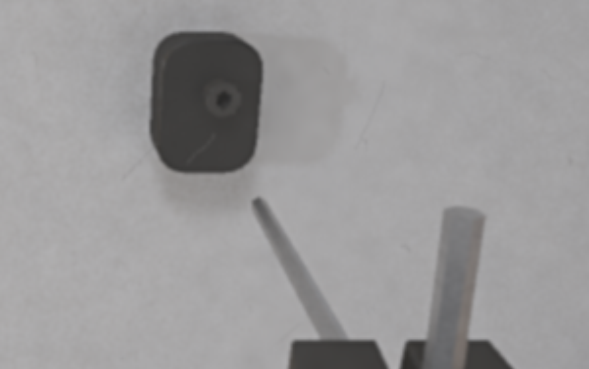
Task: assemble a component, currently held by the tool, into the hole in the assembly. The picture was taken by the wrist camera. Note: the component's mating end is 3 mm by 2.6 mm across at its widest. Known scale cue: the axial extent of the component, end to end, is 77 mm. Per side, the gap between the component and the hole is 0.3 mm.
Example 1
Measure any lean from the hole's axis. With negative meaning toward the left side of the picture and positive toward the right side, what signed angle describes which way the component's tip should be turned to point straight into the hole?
-4°
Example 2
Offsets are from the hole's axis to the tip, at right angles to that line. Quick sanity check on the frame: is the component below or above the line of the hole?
Below
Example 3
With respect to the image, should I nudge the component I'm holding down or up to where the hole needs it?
up
